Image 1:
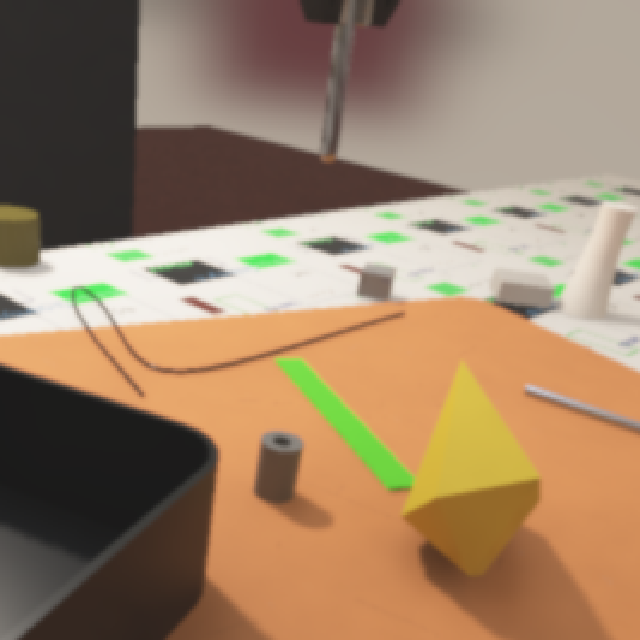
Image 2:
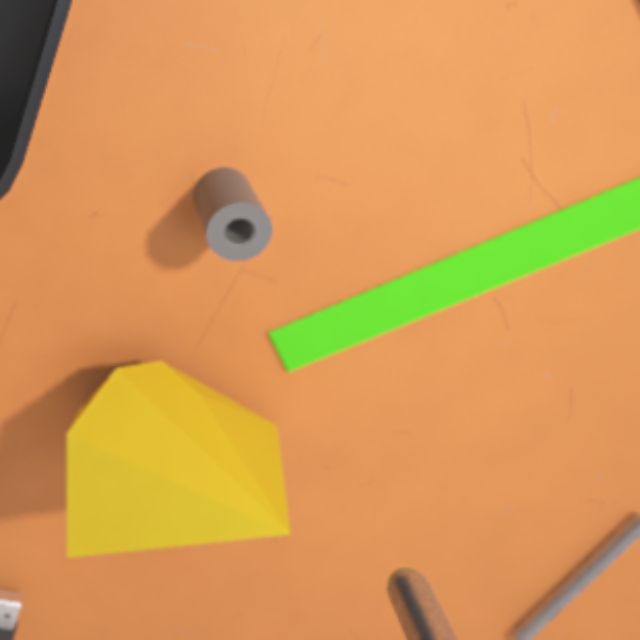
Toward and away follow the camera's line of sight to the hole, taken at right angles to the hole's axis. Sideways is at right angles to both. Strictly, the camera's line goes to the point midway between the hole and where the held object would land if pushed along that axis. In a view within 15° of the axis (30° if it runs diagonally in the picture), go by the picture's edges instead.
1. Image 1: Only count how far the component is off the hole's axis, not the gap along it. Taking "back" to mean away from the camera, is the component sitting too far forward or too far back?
too far back

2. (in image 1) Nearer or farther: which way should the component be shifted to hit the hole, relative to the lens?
Nearer

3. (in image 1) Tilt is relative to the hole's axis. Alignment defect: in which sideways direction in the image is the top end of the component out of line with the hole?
Left

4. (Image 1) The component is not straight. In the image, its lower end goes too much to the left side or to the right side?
right
